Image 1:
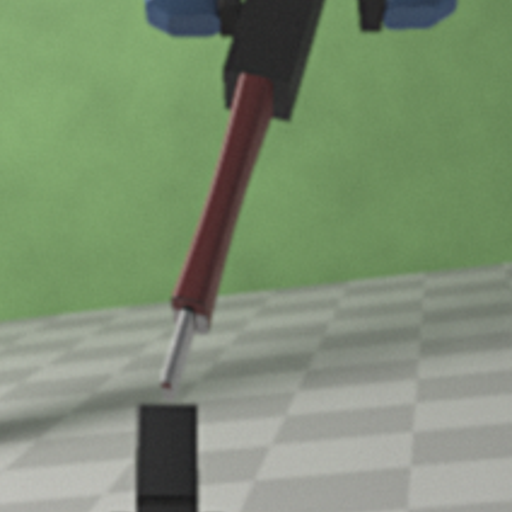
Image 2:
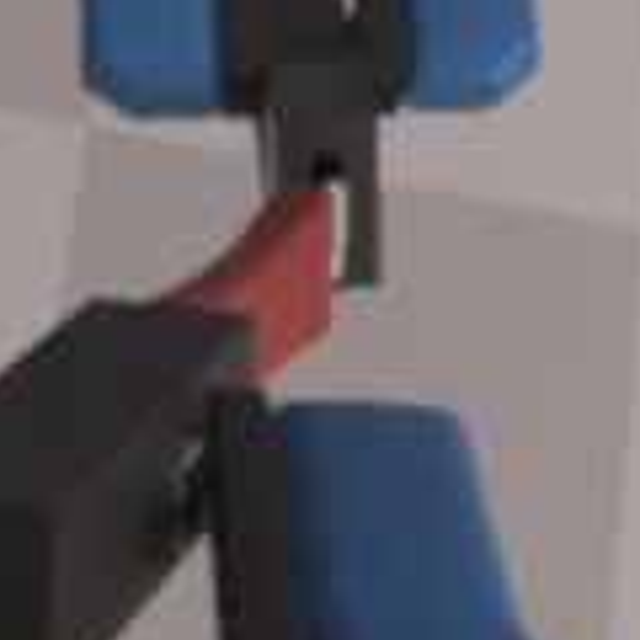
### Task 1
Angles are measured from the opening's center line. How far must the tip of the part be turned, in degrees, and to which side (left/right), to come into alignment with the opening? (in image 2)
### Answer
14 degrees, left

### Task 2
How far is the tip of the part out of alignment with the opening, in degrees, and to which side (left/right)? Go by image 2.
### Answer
14 degrees, right

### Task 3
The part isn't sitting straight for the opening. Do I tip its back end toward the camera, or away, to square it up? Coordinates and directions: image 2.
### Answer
Away

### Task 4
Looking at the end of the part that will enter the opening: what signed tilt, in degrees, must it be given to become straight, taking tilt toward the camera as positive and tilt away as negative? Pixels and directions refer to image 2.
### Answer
12°
